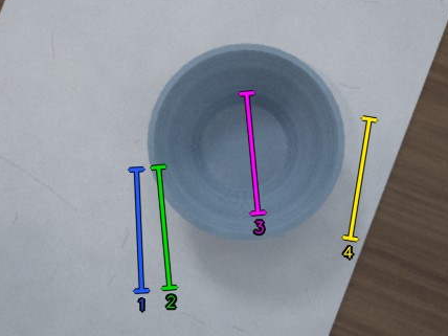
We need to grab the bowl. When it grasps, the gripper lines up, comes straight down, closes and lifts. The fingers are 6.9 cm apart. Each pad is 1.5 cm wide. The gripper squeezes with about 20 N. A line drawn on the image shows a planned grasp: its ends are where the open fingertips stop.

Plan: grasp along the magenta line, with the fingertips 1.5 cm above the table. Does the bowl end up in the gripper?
No
